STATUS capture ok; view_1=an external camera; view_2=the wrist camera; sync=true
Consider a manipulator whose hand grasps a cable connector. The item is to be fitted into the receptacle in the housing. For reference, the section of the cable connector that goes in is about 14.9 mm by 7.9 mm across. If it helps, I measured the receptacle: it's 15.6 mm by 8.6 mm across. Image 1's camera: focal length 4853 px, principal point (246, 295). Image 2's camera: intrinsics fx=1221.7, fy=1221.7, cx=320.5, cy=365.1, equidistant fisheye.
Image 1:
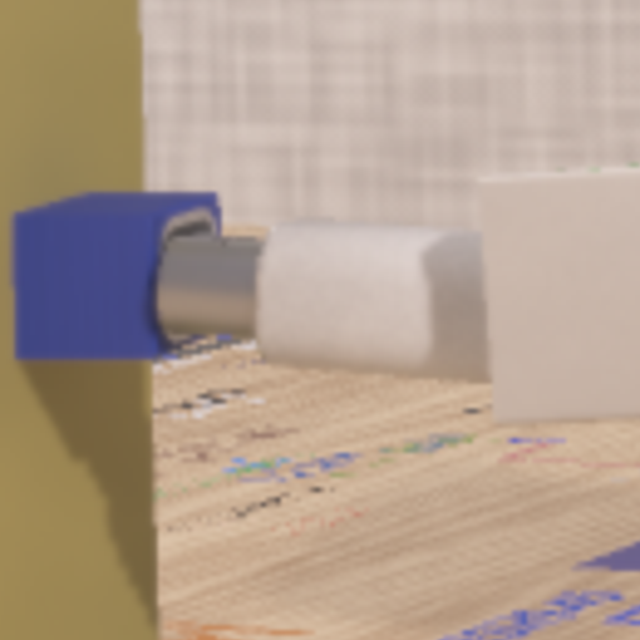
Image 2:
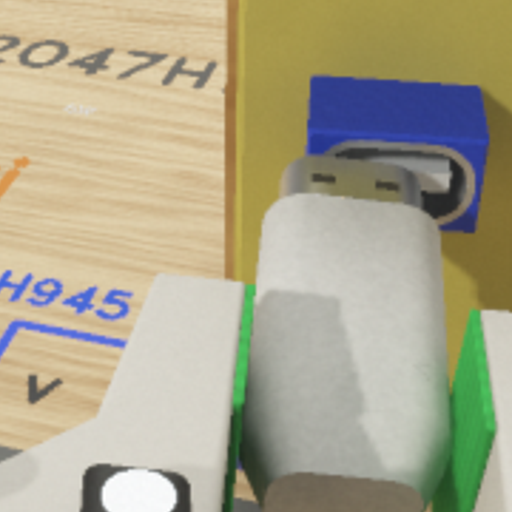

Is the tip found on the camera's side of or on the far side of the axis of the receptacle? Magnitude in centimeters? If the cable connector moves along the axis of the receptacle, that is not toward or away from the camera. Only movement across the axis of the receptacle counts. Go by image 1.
0.5 cm to the camera's side
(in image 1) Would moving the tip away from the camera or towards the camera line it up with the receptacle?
Away
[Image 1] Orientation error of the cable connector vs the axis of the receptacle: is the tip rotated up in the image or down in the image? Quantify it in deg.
4° up
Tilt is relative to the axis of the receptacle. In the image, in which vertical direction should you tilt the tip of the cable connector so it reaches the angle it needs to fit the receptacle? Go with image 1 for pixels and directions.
Down
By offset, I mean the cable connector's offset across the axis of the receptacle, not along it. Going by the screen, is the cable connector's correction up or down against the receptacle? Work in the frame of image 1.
The correction is up on the screen.
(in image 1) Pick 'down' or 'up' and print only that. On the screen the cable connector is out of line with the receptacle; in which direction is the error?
down
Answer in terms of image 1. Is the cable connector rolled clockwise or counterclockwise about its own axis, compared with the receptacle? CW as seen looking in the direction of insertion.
Clockwise
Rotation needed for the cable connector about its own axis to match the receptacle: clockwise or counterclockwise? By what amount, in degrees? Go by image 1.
4° counterclockwise
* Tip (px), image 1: (183, 283)
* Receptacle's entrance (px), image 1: (189, 274)
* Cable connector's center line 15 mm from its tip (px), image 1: (357, 296)
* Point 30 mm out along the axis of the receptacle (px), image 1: (537, 276)
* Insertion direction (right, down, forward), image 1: [-0.95, -0.01, 0.30]
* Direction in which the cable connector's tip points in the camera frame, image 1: [-0.95, -0.08, 0.29]
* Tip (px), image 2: (350, 188)
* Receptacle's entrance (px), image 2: (394, 183)
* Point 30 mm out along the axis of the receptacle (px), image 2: (401, 373)
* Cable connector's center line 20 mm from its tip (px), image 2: (347, 318)
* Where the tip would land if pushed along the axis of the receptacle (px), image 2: (350, 182)
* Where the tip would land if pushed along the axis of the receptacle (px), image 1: (172, 283)
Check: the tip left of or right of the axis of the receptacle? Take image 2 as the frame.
Left
